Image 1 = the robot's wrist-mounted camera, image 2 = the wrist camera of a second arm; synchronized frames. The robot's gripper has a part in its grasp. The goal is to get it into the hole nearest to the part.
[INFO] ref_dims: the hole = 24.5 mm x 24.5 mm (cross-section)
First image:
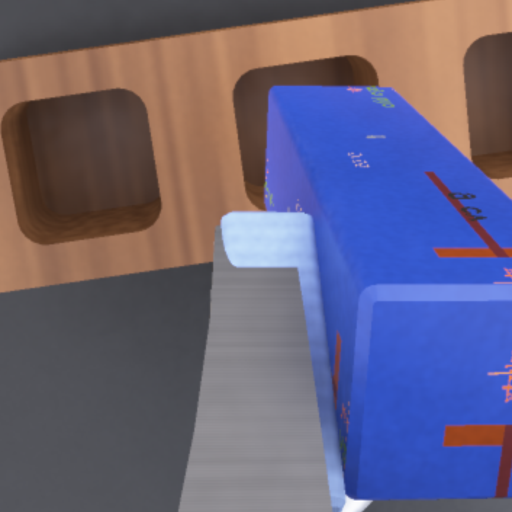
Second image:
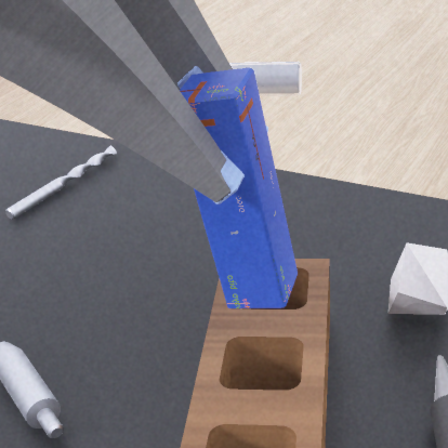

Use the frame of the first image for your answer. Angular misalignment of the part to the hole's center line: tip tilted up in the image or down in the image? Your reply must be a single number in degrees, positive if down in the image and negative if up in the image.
-8
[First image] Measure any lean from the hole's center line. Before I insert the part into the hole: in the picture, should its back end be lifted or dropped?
Lifted
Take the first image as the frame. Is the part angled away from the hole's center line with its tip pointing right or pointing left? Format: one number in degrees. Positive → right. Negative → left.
-1
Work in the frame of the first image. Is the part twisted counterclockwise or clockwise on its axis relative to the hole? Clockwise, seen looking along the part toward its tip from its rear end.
clockwise
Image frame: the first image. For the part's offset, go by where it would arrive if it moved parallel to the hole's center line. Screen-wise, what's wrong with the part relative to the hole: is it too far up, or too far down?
It's too far up on the screen.
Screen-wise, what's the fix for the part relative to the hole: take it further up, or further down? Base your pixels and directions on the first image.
Take it further down on the screen.
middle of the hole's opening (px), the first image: (311, 134)
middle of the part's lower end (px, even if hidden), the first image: (328, 146)
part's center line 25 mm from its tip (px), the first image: (365, 210)
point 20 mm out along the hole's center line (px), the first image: (329, 152)
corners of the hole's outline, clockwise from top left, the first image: (228, 72), (375, 51), (390, 195), (248, 215)
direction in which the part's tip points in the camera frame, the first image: [-0.05, -0.32, 0.95]
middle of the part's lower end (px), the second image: (263, 291)
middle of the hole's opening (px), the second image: (262, 362)
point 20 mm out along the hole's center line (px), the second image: (258, 310)
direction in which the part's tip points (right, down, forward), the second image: [0.22, 0.79, 0.57]
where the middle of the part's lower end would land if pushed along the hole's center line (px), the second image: (268, 360)
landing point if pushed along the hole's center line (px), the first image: (304, 124)
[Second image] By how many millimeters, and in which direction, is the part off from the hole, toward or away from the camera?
0.7 mm away from the camera
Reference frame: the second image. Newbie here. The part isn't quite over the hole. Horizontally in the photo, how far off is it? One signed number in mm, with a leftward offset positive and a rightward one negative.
-2.0 mm
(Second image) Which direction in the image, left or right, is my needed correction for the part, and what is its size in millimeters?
Left, 2.0 mm
